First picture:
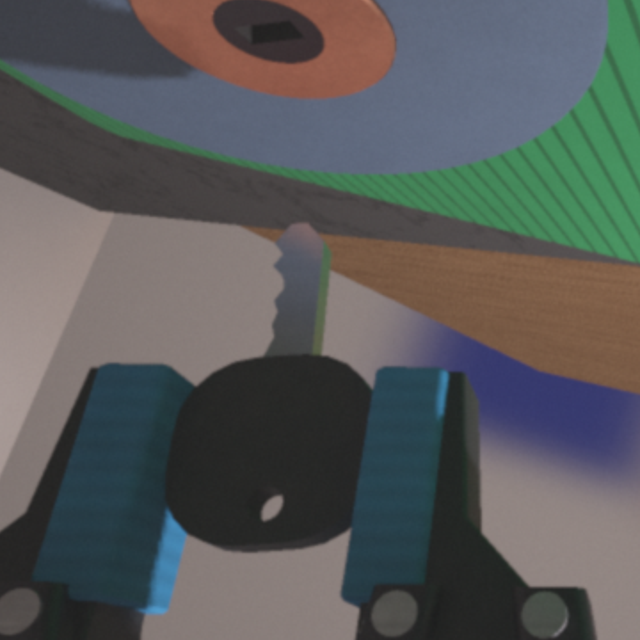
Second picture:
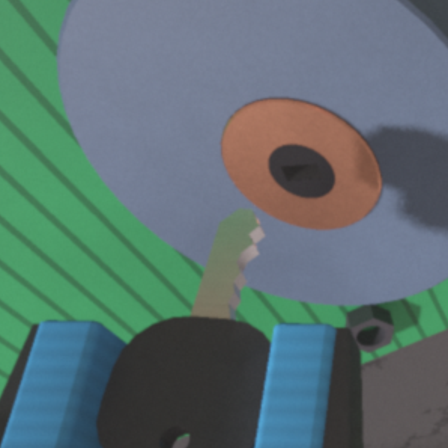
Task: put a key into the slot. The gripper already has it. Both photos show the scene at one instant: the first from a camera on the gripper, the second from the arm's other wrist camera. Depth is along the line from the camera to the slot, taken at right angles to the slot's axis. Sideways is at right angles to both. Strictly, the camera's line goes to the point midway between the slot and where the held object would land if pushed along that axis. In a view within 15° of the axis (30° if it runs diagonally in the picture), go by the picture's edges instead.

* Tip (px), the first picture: (304, 229)
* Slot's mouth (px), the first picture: (270, 32)
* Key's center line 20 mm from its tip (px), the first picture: (288, 362)
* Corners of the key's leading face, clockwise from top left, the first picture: (291, 223), (307, 222), (315, 235), (300, 236)
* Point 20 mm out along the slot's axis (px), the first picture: (263, 178)
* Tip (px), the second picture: (248, 214)
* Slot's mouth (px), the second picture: (302, 172)
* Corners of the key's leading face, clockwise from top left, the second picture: (239, 208), (251, 209), (257, 219), (245, 218)
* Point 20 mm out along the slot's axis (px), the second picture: (275, 244)
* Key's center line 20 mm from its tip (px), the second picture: (216, 323)
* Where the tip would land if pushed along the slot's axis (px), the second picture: (283, 130)
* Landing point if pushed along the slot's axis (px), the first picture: (309, 75)
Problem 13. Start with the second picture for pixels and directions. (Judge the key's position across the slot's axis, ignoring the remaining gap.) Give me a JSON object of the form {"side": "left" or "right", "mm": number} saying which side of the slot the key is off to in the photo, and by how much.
{"side": "left", "mm": 6}
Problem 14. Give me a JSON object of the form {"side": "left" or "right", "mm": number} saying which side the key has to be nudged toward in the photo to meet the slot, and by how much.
{"side": "right", "mm": 6}
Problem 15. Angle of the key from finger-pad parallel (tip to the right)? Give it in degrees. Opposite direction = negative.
5
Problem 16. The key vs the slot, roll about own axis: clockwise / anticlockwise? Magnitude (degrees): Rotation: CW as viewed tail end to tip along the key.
9° clockwise
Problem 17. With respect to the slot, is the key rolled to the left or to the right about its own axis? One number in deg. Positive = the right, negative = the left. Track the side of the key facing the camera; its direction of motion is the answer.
9
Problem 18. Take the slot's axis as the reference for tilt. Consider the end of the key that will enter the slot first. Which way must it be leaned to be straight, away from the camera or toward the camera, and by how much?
Away from the camera, 12°
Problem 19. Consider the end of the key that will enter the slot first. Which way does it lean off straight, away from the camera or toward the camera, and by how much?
Toward the camera, 12°
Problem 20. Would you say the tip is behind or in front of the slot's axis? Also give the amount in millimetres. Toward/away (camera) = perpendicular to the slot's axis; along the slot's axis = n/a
8 mm in front
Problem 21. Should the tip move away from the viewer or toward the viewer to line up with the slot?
Away
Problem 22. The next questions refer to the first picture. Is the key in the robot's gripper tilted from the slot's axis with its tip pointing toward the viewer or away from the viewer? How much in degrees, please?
12° away
